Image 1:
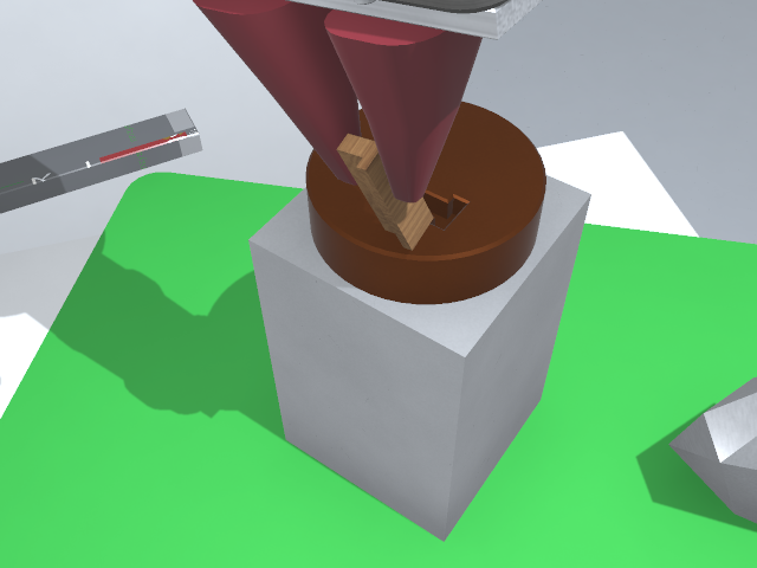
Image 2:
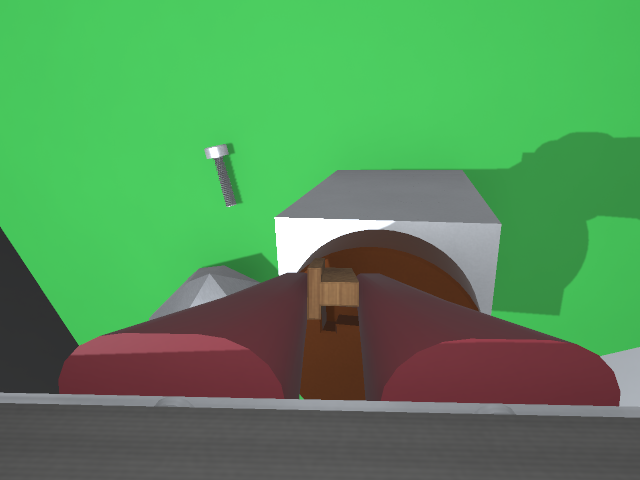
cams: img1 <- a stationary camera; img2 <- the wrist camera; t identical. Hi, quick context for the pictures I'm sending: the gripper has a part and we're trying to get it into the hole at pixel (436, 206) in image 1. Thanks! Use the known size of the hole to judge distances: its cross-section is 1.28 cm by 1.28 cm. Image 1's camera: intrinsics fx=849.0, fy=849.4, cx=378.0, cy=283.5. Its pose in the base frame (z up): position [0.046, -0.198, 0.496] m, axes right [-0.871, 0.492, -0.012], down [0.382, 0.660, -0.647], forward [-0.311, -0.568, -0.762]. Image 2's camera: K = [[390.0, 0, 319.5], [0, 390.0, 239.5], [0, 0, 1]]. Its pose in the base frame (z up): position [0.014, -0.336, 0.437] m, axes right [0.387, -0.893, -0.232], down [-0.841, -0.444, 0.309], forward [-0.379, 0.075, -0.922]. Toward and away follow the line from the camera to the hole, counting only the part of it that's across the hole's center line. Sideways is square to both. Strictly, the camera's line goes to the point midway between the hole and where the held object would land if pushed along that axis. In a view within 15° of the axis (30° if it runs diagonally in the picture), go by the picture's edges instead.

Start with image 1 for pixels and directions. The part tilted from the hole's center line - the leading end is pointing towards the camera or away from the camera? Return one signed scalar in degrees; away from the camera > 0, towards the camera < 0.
9
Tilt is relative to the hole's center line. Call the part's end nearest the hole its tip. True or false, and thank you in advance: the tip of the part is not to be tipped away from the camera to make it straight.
True
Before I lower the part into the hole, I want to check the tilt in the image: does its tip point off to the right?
Yes
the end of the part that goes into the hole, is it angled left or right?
right
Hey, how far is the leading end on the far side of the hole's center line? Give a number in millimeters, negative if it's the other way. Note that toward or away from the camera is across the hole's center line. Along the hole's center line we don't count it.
-14.7
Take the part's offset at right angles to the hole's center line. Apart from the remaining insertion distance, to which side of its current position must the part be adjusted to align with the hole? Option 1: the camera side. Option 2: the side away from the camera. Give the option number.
2
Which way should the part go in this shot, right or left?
It should go right.
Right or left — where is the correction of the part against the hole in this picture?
Right
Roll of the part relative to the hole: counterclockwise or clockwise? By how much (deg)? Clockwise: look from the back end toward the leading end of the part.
0°
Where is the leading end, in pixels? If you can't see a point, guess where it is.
(406,229)
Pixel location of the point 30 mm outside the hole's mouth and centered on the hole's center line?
(441,124)
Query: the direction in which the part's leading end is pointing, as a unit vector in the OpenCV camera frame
[0.34, 0.51, 0.79]
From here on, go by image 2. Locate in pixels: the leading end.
(333,276)
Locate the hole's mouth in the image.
(340,316)
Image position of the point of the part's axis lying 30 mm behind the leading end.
(333,290)
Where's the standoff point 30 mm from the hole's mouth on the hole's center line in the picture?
(319,372)
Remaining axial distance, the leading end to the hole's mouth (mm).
5.3 mm
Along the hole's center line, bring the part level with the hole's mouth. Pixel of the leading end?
(336,269)
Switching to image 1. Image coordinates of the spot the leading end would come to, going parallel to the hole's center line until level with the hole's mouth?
(406,242)
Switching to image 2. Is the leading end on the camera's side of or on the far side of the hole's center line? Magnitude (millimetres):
Camera's side, 15.3 mm
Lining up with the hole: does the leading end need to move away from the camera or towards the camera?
Away
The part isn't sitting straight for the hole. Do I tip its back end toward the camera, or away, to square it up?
Away
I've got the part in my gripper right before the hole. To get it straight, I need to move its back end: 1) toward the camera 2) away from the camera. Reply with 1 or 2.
2
